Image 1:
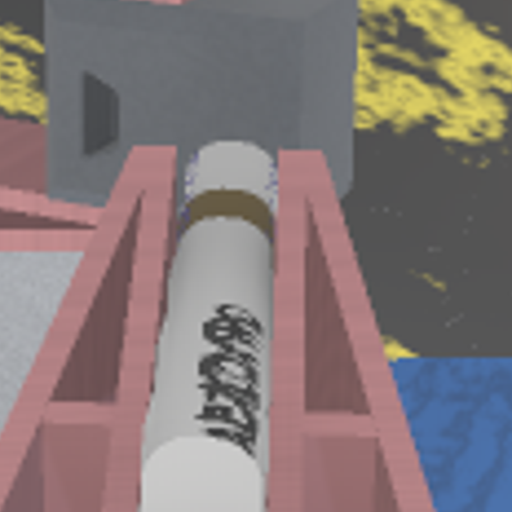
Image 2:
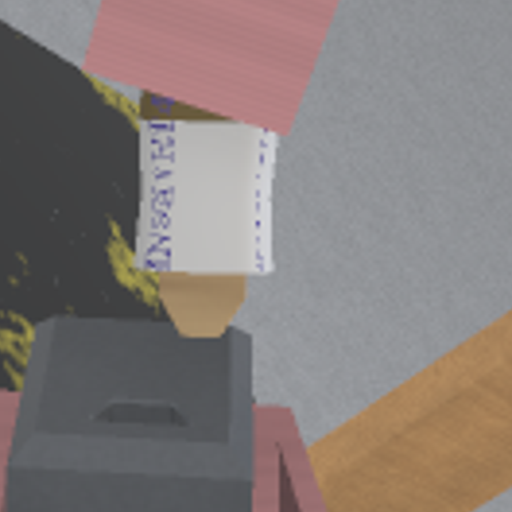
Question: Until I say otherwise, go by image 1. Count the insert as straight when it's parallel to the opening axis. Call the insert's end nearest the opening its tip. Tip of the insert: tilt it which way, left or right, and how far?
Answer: 19.8° to the right
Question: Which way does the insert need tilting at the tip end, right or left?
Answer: Right
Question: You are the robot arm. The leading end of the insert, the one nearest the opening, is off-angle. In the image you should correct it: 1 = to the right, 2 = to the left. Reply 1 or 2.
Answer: 1
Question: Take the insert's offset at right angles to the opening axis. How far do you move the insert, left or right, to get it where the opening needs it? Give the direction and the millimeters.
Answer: 12 mm left
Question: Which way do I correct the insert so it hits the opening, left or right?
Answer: left
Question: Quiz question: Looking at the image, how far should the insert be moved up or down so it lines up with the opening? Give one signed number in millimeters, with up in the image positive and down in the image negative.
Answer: +4 mm
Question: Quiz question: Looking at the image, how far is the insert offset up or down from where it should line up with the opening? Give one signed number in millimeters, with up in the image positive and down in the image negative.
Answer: -4 mm
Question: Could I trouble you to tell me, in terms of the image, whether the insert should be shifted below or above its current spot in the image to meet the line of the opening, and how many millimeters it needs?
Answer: Above, 4 mm
